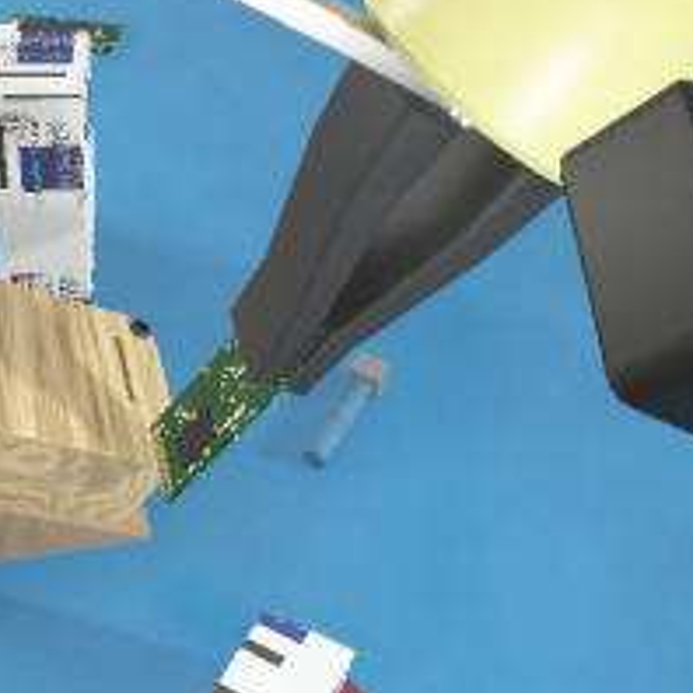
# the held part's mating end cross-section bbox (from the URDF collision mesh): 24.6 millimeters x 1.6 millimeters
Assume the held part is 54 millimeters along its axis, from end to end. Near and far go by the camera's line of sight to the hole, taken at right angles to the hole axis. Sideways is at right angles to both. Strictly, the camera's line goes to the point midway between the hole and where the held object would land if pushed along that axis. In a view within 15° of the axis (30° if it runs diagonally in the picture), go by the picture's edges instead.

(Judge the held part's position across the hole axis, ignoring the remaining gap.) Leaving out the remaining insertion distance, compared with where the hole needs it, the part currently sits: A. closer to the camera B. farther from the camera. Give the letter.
A

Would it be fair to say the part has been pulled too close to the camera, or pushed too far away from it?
pulled

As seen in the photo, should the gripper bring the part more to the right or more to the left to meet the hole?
It should bring it more to the left.

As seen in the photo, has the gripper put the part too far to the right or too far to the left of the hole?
It has put it too far to the right.

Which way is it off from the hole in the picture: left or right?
Right

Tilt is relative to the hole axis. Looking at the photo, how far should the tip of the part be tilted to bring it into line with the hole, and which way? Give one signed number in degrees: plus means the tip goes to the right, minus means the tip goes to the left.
2°

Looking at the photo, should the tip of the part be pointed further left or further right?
It should be pointed further right.
